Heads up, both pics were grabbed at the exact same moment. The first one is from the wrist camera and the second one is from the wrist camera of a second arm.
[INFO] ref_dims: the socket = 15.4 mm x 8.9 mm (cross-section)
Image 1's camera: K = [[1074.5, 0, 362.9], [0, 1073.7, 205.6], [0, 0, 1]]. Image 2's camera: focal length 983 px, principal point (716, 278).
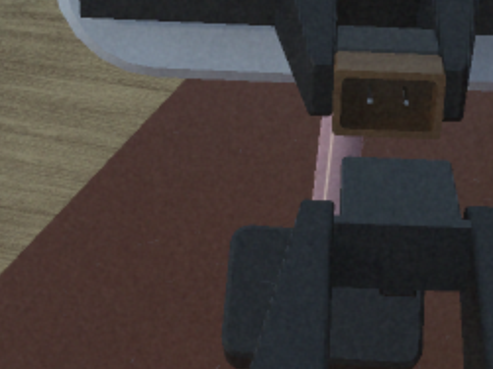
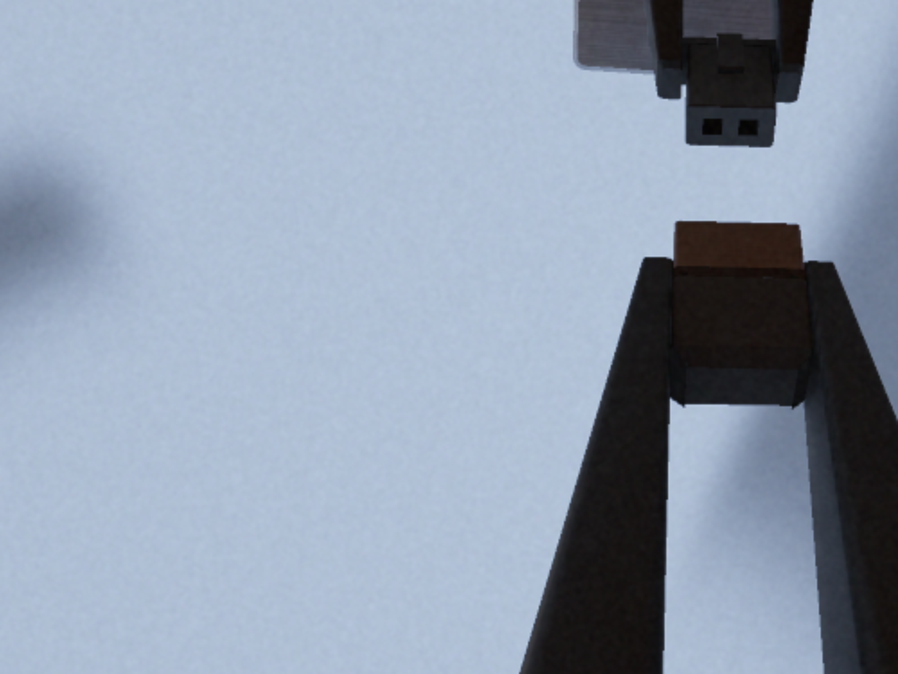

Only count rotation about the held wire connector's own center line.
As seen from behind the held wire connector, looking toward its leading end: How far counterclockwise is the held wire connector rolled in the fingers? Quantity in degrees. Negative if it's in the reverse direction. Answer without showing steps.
0
